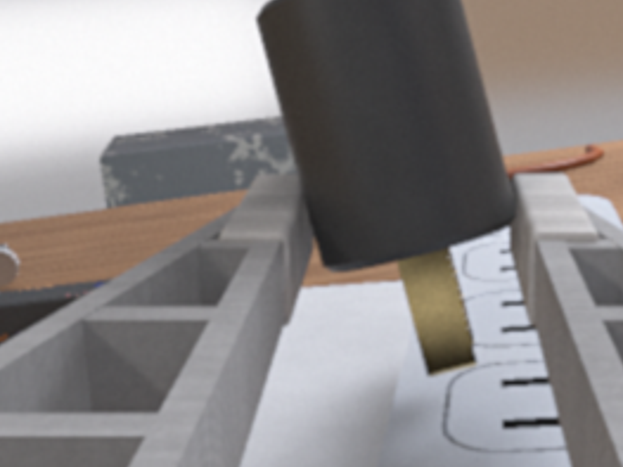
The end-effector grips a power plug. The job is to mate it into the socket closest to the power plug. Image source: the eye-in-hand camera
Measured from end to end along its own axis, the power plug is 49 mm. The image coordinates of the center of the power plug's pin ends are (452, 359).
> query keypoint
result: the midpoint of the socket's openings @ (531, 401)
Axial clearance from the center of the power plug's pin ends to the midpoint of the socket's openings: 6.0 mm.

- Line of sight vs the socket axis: 66 degrees
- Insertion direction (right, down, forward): [0.09, 0.98, 0.20]
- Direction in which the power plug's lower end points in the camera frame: [0.26, 0.97, 0.04]
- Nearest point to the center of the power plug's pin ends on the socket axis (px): (527, 356)
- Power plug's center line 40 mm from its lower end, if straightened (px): (423, 45)
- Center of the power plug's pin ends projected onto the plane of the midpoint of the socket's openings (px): (456, 402)
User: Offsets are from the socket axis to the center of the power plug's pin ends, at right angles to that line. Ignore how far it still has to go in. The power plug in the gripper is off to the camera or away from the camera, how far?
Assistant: Away from the camera, 1.1 mm.
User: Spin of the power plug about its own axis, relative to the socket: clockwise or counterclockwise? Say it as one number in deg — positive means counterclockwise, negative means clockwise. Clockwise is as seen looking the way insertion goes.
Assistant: 4
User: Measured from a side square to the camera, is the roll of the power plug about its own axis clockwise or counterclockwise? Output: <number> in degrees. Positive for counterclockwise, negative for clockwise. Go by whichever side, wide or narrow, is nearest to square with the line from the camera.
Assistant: -3
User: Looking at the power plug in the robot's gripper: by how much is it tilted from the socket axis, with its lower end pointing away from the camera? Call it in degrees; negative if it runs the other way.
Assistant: -8
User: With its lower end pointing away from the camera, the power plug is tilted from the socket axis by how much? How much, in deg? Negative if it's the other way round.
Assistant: -8
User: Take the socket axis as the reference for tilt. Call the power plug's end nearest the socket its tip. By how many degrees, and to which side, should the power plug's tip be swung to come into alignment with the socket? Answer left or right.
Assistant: 10 degrees, left
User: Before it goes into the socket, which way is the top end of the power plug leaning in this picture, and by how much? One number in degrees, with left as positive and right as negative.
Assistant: 10°
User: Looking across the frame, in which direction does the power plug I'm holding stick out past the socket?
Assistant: To the left.
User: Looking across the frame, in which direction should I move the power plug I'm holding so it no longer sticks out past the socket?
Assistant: To the right.
